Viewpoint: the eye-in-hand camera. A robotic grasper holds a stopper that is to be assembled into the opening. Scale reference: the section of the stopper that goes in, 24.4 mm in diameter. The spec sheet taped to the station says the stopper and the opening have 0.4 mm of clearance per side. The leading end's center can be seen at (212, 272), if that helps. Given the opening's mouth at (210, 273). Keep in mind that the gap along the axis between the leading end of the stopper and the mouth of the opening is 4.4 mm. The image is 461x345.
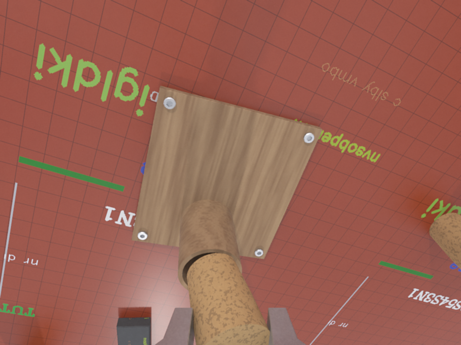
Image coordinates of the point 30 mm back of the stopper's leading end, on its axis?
(232, 336)
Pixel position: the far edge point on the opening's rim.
(211, 292)
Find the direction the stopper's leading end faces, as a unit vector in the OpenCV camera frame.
[-0.28, -0.49, 0.83]
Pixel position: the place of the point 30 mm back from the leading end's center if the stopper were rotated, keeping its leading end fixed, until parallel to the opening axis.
(217, 338)
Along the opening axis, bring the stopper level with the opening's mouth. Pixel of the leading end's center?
(211, 264)
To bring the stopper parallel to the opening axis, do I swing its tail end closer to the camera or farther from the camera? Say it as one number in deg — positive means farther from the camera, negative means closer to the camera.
-2
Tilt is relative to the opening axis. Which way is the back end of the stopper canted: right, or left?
It's canted right.
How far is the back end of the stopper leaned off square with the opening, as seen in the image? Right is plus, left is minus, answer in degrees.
10°
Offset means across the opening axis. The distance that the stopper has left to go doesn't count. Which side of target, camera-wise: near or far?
Near.
